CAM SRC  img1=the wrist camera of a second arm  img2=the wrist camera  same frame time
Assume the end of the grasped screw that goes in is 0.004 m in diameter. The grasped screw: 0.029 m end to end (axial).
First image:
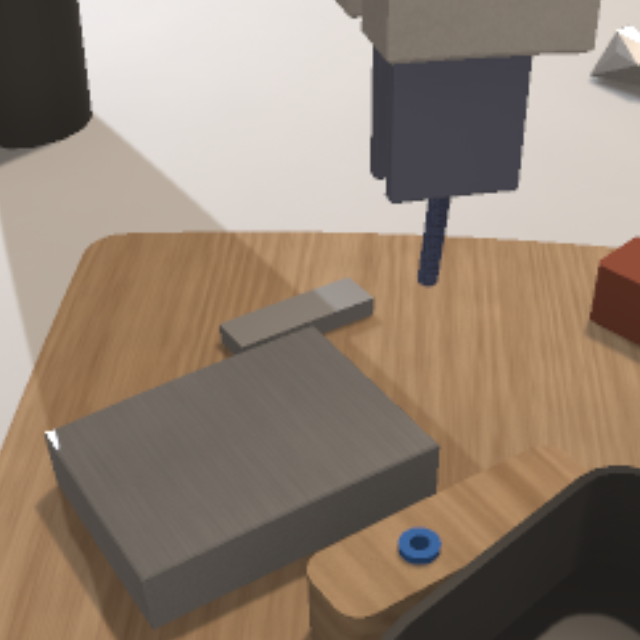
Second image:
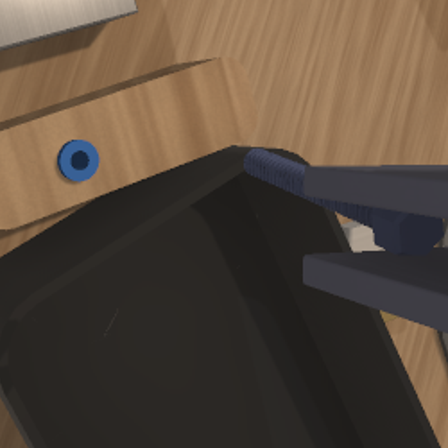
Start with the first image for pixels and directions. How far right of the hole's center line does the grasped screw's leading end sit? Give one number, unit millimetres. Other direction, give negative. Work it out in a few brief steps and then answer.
Tip at [427, 280], hole at [419, 542]
Gap along the axis ≈ 68.6 mm
Pushed straight in, it lands at [413, 530]
Its miss has a component of 7.0 px left
Scale that way ≈ 4.36 px/mm
Offset = 7.0 / 4.36 = 1.6 mm
So: -1.6

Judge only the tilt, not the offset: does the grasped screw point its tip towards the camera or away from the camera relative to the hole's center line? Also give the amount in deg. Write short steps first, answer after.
If it were straight, the grasped screw would be seen about 57° from end-on
It's seen about 47° from end-on
Its rear end leans 57 - 47 = 10° towards the camera, so its tip points away from the camera
So: 10° away

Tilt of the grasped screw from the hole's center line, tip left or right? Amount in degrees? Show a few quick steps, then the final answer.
Tip at [427, 280]
10 mm back along its center line: [433, 241]
If it were straight, that would be at [429, 235]
The difference has a component of 3.6 px right
At about 5.54 px/mm, that's 3.6 / 5.54 = 0.6 mm
Its rear end leans asin(0.6 / 10) = 3° that way, so its tip points left
So: 3° left

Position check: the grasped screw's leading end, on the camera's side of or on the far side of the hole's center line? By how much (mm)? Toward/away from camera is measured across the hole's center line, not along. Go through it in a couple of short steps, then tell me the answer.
The first image: tip at [427, 280], hole at [419, 542]
The second image: tip at [254, 161], hole at [79, 160]
Let g be the gap along the axis, d the offset away from the first image's camera, and s the offset to the right in the first image
s ≈ -1.6 mm
In the first image it looks 49.7 mm out along the axis: 0.68 g + 0.73 d = 49.7
In the second image it looks -4.0 mm across the axis (down is positive): -0.98 d + 0.19 s = -4.0
Solving: g = 69.0 mm, d = 3.8 mm
So: 3.8 mm to the far side
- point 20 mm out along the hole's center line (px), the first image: [423, 479]
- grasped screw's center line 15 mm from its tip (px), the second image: [328, 191]
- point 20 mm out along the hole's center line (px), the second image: [114, 166]
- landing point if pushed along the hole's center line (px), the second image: [79, 143]

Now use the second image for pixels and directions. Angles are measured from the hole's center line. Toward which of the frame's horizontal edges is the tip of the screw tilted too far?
Toward the top edge

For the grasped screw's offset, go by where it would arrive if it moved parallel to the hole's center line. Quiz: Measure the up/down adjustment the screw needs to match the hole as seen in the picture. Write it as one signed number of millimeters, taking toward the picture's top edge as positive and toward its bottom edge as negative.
-4.0 mm

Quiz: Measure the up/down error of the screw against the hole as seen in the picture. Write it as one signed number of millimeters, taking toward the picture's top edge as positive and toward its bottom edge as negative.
+4.0 mm
